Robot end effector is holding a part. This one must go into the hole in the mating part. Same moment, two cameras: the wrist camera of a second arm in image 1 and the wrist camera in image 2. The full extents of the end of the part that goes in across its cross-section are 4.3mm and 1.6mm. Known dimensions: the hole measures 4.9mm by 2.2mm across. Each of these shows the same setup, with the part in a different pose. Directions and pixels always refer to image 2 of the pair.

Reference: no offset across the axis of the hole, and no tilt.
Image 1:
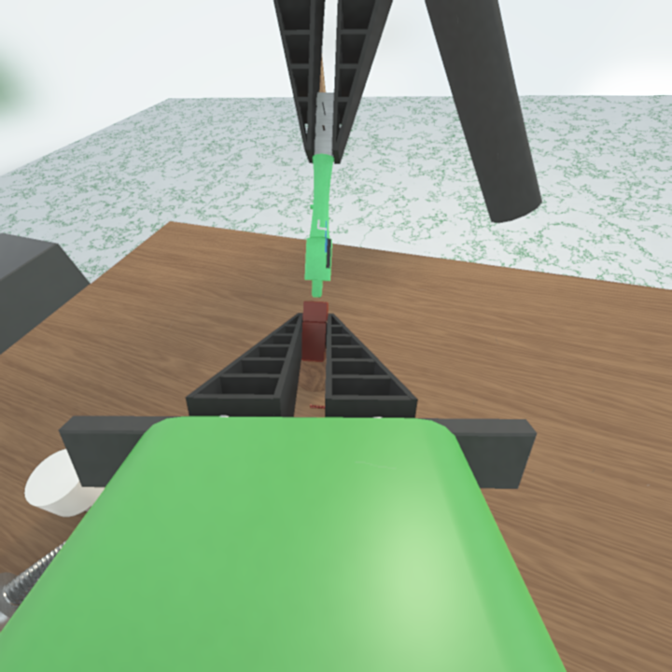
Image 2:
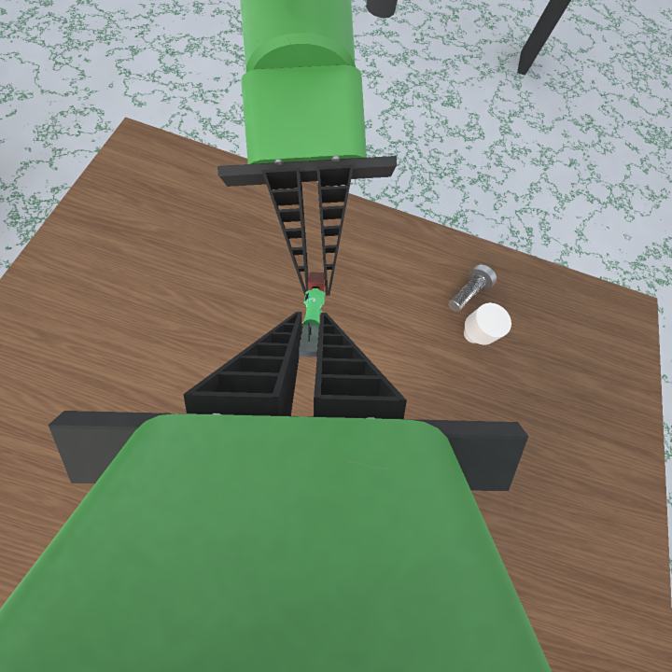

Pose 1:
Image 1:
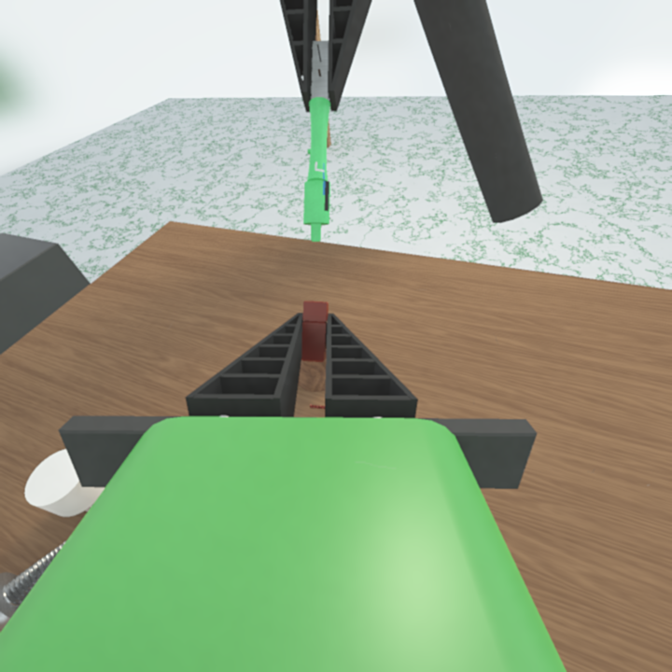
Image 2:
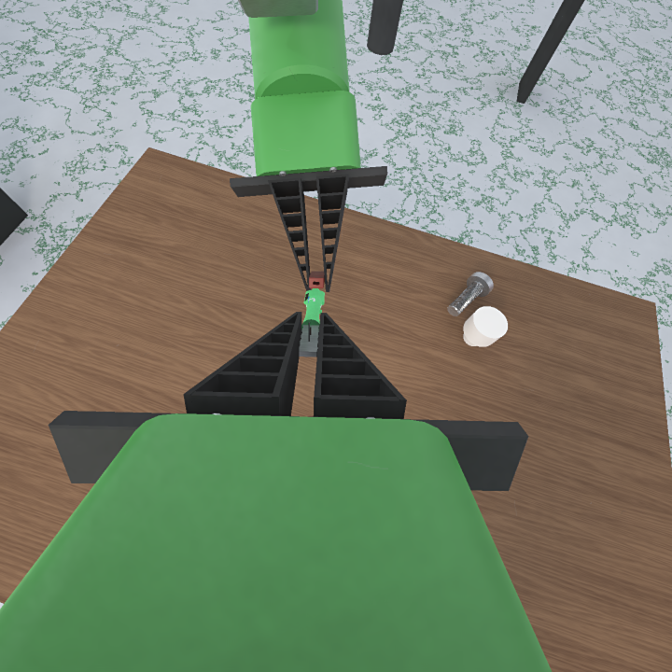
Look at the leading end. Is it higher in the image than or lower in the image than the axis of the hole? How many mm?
higher, 1.8 mm
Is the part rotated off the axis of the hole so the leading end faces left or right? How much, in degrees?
left, 1°
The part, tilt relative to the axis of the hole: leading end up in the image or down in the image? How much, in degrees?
up, 4°
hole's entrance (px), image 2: (316, 283)
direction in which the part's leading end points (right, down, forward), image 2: [-0.02, -0.43, 0.90]

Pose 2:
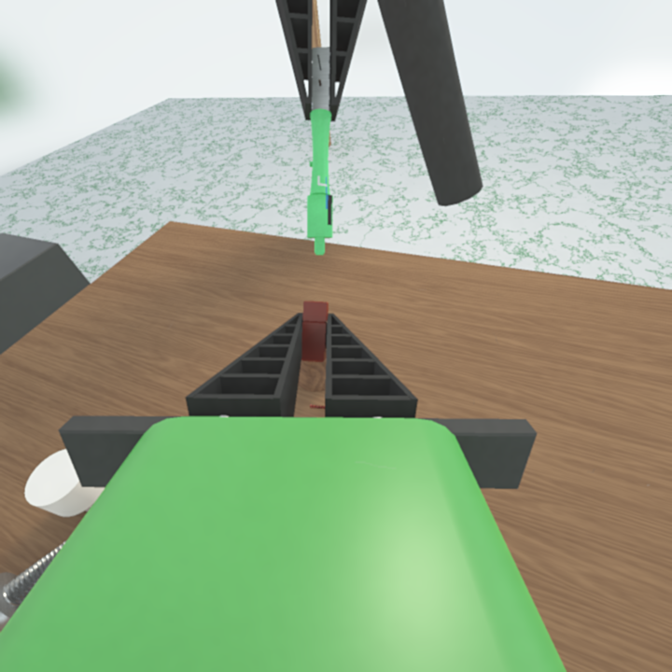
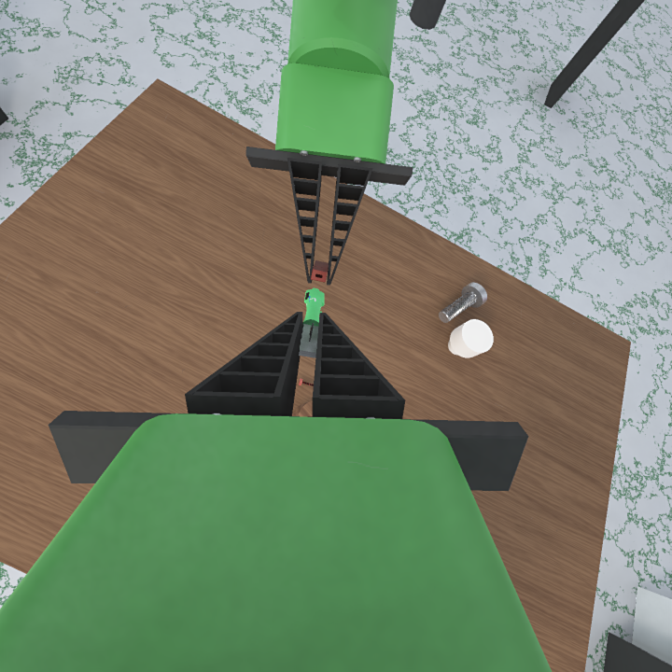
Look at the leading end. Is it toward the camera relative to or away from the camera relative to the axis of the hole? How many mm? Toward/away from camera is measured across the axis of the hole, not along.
away, 2.5 mm
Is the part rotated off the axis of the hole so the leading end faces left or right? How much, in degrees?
left, 2°
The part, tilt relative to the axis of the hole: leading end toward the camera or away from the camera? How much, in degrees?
away, 1°
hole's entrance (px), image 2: (318, 276)
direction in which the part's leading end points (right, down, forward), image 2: [-0.02, -0.43, 0.90]
